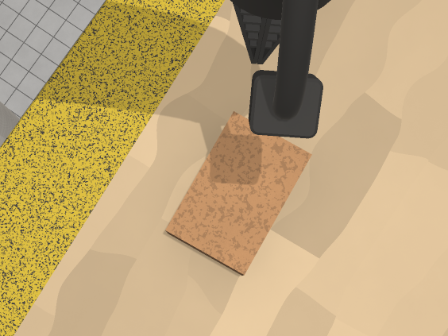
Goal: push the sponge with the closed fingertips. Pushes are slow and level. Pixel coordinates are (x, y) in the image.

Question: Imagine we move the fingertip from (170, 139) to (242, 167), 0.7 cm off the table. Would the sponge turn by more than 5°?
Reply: Yes
